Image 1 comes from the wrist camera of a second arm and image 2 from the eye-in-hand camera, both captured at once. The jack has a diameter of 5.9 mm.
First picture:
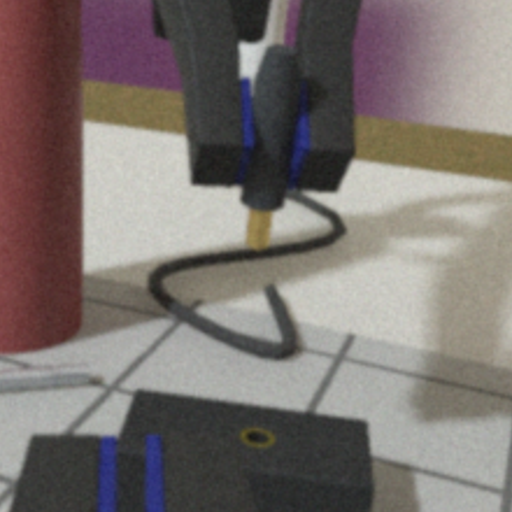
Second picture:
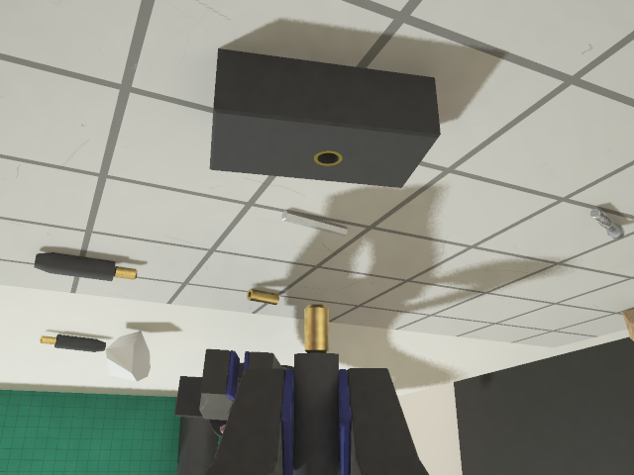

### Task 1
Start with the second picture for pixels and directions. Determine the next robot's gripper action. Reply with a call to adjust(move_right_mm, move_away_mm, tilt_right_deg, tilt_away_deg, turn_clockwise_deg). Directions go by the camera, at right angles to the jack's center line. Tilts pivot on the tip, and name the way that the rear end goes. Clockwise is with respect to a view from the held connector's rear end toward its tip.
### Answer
adjust(3.2, 8.8, 1, -8, 0)
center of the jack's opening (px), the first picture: [257, 437]
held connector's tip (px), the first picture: [256, 245]
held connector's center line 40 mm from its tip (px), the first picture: [278, 76]
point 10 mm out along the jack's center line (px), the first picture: [261, 399]
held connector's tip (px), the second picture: [316, 305]
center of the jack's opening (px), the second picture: [328, 158]
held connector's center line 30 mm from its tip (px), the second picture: [316, 443]
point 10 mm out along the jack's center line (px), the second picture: [328, 190]
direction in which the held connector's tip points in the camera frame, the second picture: [0.00, -0.97, 0.25]
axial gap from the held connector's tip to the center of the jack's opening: 44.1 mm
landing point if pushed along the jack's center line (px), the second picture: [316, 141]
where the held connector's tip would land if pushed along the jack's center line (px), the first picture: [238, 417]
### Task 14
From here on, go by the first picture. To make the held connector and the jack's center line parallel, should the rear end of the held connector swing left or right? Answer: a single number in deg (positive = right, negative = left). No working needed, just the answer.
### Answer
-1
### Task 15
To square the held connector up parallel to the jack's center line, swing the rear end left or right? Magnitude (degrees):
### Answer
left, 1 degree
